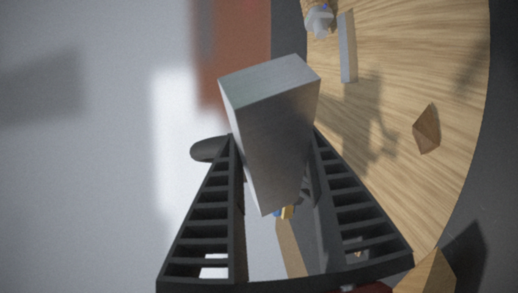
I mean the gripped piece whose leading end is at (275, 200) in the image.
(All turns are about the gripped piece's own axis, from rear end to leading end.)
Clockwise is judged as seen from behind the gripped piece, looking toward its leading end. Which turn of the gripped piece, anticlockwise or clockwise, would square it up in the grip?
Clockwise

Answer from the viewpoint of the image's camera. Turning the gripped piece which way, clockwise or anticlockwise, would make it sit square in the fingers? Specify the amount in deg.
Clockwise, 20 deg

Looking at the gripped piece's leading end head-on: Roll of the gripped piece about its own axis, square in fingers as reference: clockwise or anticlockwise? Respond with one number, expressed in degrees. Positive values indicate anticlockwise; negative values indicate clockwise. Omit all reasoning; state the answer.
-20
